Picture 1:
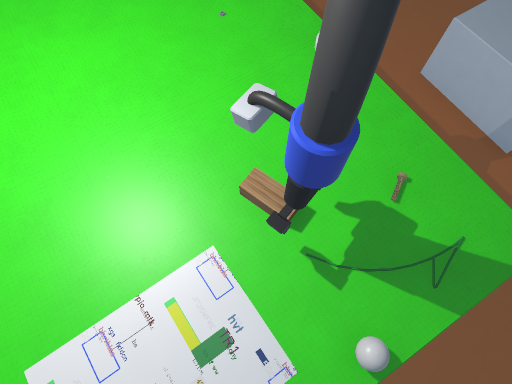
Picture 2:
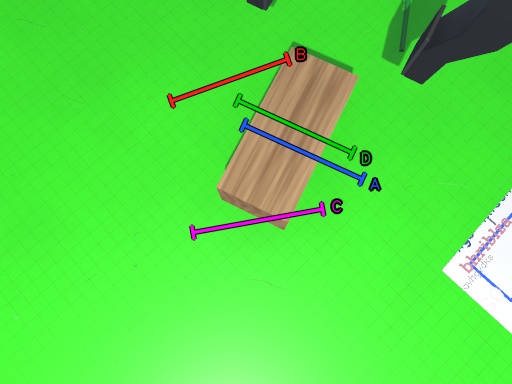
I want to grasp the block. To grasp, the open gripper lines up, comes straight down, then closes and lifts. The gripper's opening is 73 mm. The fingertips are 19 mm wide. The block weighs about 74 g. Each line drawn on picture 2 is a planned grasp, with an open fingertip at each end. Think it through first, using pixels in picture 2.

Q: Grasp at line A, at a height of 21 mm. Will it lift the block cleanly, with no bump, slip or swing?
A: Open fingertips: [243, 125] and [362, 179]
Way in: clear.
The fingers overlap it by 11 mm from their tips.
Width at the pads: 41 mm
Once gripped, the pads press on it head-on.
Weight: about 74 g
Center of mass: [287, 140], 5 mm horizontally from the middle of where it's gripped
The pads can hold that.
Answer: Yes.
